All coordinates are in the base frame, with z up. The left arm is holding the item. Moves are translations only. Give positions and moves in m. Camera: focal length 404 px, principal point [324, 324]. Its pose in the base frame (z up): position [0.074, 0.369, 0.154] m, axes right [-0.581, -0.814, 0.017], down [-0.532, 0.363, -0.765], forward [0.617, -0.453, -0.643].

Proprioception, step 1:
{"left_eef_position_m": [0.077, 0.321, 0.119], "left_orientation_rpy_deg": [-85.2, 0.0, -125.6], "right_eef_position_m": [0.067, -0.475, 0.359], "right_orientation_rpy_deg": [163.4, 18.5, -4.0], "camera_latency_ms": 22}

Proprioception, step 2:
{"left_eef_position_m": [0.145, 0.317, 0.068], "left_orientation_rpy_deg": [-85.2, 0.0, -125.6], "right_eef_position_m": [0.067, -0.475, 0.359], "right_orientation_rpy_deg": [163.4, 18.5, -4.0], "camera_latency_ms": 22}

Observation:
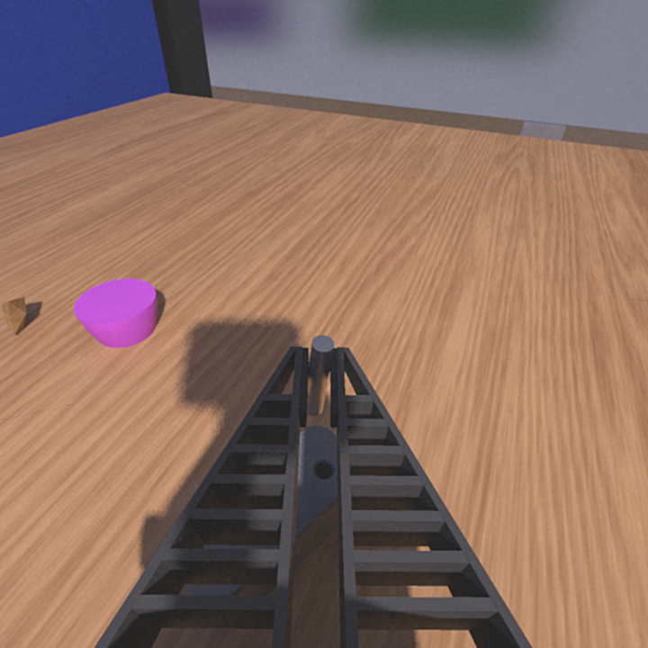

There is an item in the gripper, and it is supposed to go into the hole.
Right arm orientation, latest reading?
[163.4, 18.5, -4.0]
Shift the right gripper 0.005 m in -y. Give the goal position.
[0.067, -0.480, 0.359]
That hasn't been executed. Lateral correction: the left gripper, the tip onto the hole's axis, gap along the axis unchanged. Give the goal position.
[0.136, 0.319, 0.068]
